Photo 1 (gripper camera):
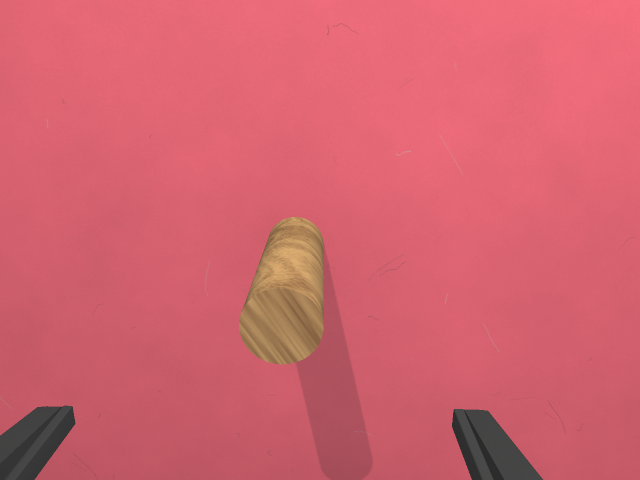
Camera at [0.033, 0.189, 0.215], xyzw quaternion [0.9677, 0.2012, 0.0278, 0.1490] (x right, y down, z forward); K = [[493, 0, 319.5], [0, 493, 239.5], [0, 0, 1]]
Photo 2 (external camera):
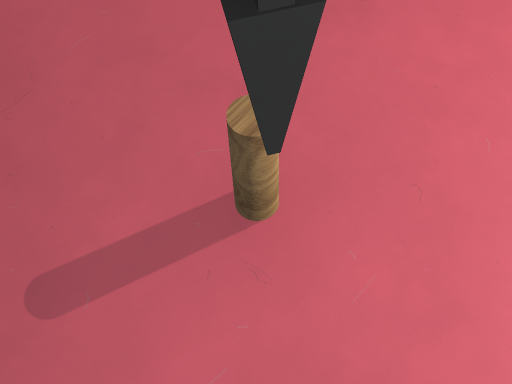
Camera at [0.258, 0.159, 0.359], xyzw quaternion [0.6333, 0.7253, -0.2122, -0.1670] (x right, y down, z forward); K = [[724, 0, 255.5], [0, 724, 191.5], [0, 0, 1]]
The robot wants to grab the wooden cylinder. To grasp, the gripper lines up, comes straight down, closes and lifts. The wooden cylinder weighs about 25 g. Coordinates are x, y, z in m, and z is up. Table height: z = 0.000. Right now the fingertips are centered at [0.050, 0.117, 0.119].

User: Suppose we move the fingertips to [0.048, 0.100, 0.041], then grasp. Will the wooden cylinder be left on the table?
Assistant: Yes.

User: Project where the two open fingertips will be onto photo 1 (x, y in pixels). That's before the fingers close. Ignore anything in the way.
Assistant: [155, 318] and [377, 320]

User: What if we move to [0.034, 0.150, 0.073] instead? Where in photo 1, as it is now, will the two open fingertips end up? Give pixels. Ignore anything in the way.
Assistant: [126, 213] and [418, 215]

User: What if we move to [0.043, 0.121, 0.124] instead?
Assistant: [35, 405] and [436, 408]

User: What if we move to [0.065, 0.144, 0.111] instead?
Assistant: [182, 327] and [554, 329]

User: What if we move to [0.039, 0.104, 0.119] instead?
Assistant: [14, 442] and [383, 445]

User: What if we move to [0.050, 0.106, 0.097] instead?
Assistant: [102, 395] and [413, 398]

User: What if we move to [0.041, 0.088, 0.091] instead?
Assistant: [66, 419] and [357, 421]
